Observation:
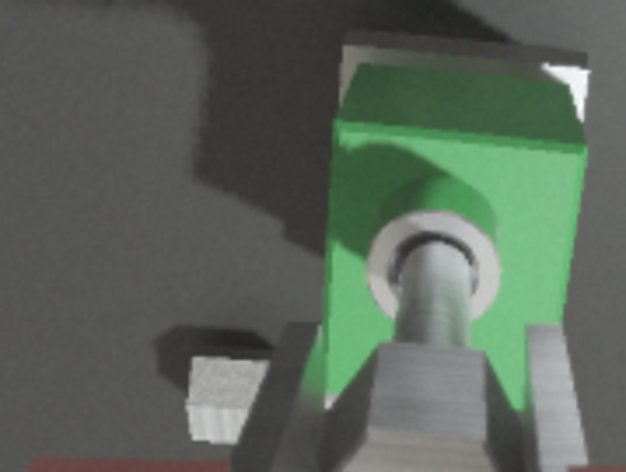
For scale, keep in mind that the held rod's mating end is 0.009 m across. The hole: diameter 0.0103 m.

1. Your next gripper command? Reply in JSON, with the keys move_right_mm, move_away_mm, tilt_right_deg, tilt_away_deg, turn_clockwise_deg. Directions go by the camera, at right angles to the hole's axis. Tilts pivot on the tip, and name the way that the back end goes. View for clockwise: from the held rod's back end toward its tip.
{"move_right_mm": -0.4, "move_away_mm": 0.0, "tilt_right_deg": 0, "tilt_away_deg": 0, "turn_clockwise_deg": 0}
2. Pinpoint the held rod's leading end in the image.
(436, 275)
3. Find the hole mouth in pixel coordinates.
(432, 274)
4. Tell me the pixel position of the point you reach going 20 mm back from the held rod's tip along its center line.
(430, 347)
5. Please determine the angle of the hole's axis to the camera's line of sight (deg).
24°
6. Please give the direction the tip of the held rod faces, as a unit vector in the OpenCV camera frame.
[-0.03, -0.50, 0.87]
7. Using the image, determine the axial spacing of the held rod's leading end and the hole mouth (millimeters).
0.2 mm
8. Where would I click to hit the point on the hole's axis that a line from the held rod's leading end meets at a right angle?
(432, 274)
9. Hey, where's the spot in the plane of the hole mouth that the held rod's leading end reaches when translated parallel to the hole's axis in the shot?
(436, 274)
